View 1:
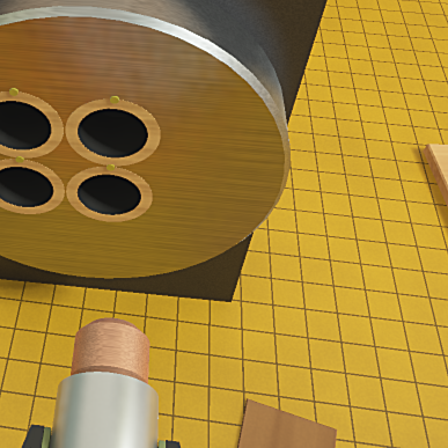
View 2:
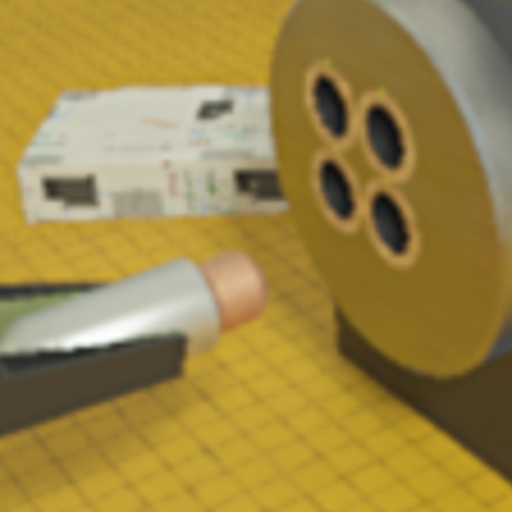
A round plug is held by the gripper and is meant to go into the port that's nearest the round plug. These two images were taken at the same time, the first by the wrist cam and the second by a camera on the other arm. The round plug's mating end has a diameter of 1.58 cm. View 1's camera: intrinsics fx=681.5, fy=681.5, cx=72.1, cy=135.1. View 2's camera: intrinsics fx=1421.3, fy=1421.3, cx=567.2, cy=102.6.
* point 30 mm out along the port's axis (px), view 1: (98, 299)
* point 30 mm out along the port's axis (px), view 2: (278, 267)
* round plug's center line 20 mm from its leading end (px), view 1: (105, 425)
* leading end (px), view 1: (113, 331)
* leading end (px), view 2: (254, 281)
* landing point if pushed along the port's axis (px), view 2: (399, 224)
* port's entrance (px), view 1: (109, 195)
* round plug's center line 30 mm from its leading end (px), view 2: (123, 333)

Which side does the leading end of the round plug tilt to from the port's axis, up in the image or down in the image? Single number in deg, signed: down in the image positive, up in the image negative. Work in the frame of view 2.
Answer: 0
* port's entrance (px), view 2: (390, 223)

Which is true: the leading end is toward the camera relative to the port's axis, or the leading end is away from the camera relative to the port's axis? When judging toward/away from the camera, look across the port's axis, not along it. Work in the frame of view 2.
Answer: toward

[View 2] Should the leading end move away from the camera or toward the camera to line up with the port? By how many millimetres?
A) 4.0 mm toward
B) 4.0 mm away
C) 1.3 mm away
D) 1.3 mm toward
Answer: B
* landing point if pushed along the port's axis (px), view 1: (124, 193)
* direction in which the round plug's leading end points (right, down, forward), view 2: [0.75, -0.27, 0.61]
